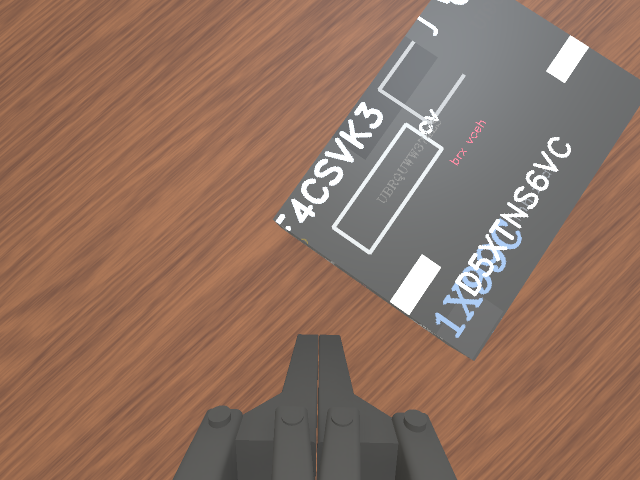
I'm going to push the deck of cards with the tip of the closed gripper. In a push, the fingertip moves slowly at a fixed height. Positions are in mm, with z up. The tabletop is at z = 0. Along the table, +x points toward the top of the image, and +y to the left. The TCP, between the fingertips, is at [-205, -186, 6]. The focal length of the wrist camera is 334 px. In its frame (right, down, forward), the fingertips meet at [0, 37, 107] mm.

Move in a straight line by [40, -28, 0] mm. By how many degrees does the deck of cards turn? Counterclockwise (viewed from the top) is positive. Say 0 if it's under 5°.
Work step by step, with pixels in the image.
The push goes from [318, 354] to [403, 230].
In the image, it goes mostly up.
The center of mass is at [452, 162]. Projected to the push's height, it's at [447, 166].
The push's line passes through the center of mass.
Pushing up, through the center of mass, slides it with almost no turn.
Answer: 0
